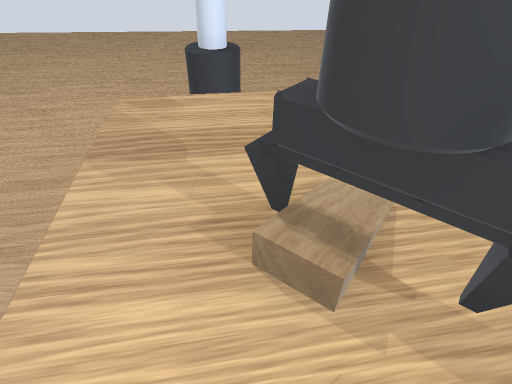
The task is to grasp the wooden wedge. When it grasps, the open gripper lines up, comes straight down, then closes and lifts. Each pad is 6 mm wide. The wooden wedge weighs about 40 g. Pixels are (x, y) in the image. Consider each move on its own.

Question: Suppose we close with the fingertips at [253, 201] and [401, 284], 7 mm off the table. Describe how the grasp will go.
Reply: It's held firmly, and lifts cleanly.

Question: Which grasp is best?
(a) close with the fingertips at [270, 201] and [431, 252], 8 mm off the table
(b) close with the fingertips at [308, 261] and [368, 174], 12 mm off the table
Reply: (a)

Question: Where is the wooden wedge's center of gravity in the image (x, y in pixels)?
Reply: [323, 233]

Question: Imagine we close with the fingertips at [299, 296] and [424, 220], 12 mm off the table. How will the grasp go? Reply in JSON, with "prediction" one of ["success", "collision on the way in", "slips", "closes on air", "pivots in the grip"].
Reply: {"prediction": "slips"}

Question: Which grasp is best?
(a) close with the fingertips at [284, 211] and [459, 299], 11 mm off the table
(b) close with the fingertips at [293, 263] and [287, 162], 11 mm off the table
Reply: (a)

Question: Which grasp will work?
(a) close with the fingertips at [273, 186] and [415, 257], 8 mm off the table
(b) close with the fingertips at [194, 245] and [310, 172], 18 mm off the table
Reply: (a)
